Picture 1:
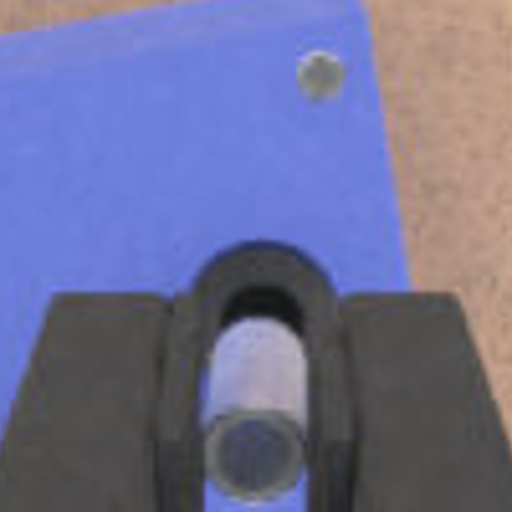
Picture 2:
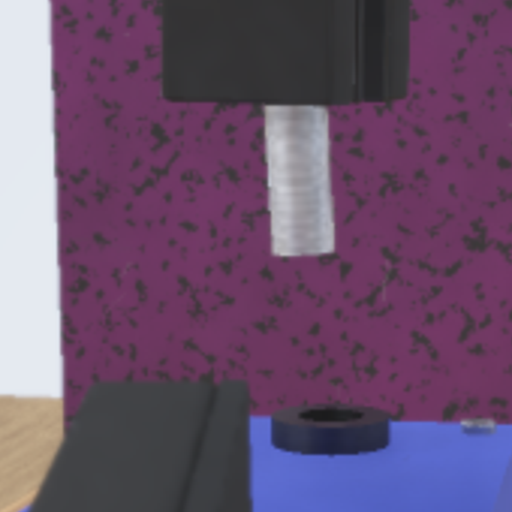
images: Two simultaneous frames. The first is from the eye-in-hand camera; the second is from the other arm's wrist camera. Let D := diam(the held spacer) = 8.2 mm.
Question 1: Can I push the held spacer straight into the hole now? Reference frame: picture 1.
No. Swing the held spacer's tail end 3° further from the camera, pivoting on its tip. Move the held spacer 3.6 mm further from the camera. Then slide it straight in.
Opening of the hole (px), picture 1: (262, 324)
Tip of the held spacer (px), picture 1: (258, 363)
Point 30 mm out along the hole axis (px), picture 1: (263, 433)
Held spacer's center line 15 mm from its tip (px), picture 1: (256, 415)
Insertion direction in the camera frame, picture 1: [0.00, -0.33, 0.94]
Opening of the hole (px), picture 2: (330, 415)
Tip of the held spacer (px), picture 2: (304, 251)
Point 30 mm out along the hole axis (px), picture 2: (330, 190)
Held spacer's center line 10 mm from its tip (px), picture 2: (299, 175)
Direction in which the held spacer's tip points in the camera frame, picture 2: [0.05, 0.98, 0.21]
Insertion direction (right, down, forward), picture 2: [-0.01, 0.98, 0.22]
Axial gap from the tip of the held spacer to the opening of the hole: 21.9 mm
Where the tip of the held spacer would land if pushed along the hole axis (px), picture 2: (304, 414)
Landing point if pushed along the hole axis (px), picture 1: (258, 291)
